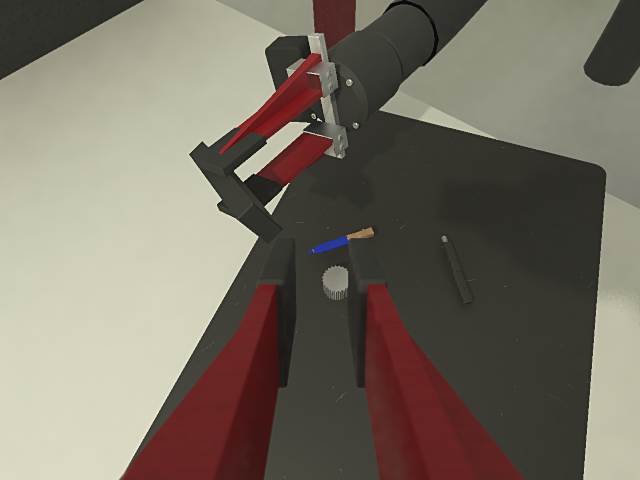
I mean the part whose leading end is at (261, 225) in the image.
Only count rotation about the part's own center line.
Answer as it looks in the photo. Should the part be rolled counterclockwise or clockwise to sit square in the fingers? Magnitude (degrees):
clockwise, 21°
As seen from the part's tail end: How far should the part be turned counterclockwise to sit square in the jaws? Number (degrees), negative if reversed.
+21
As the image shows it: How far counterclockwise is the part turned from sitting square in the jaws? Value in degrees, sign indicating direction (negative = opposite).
+21
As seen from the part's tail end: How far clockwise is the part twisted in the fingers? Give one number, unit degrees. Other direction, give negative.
+21
